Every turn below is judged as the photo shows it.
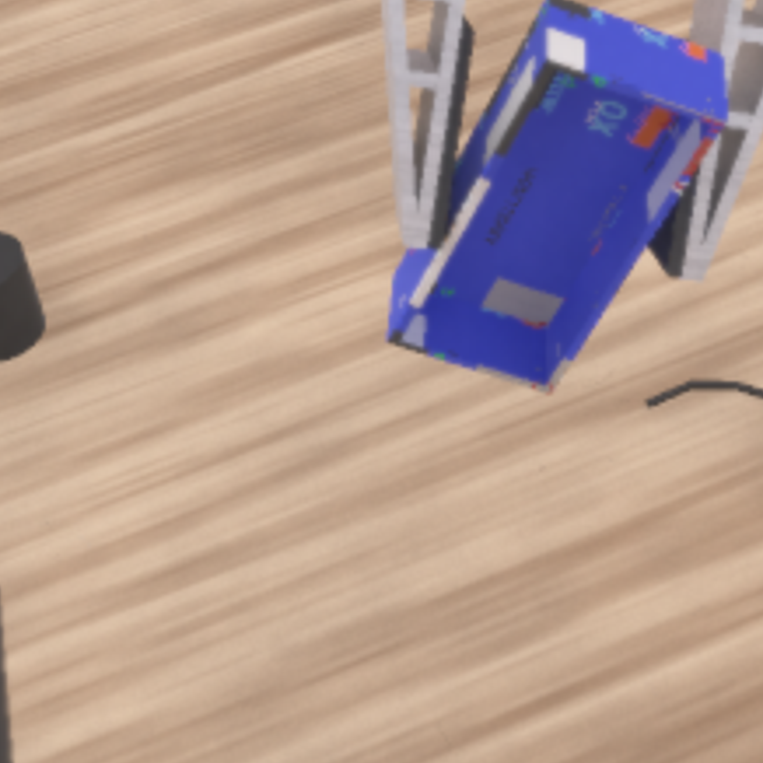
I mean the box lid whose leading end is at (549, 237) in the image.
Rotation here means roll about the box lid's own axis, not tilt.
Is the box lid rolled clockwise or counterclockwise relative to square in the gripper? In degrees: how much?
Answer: clockwise, 12°

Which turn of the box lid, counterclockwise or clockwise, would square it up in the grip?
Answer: counterclockwise
